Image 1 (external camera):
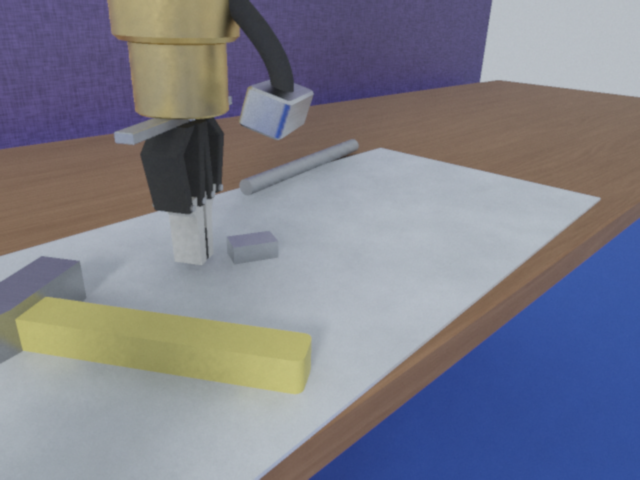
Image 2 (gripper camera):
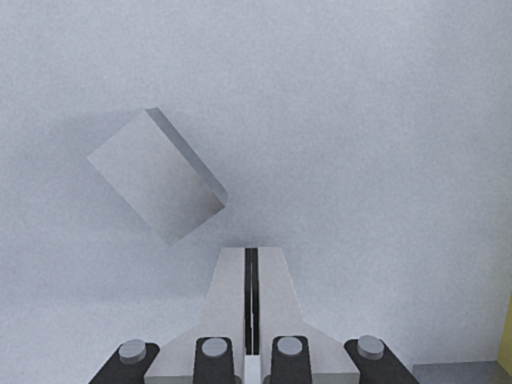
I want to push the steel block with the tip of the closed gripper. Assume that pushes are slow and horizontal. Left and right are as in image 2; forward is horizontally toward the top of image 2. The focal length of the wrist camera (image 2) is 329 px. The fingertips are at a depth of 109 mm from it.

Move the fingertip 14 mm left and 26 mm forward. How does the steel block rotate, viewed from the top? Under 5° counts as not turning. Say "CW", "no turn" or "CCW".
CCW

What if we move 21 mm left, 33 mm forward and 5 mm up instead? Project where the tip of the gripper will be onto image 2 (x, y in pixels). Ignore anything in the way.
(178, 184)
